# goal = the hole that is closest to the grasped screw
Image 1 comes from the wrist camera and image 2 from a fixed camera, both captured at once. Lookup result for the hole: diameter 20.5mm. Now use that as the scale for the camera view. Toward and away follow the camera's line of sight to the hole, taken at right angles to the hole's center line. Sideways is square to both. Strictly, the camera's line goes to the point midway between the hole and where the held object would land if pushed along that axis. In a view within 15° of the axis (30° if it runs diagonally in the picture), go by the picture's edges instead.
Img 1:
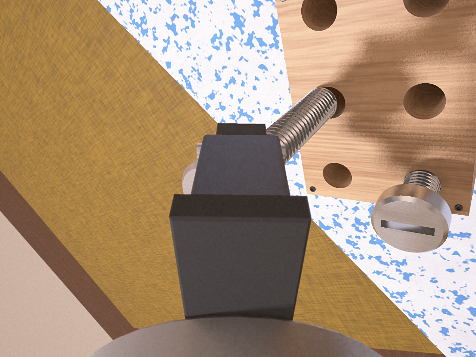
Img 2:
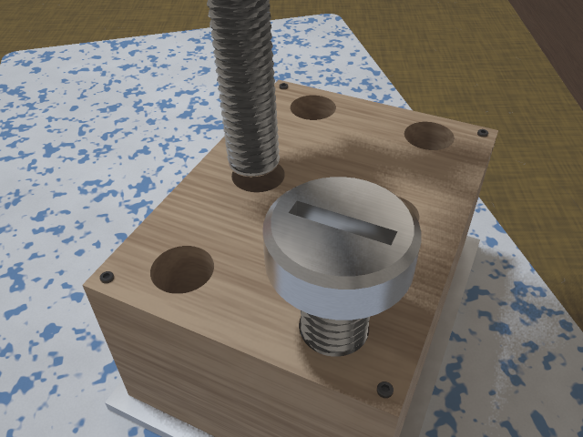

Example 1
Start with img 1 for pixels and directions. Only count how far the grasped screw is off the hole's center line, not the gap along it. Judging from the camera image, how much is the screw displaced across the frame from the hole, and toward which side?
3.1 mm toward the left

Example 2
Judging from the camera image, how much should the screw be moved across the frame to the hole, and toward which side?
3.1 mm toward the right

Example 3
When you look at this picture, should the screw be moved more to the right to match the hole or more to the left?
right

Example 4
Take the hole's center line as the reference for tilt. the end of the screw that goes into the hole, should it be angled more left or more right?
left

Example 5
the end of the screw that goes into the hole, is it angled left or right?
right

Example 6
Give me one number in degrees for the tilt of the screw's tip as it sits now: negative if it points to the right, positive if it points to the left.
-2°
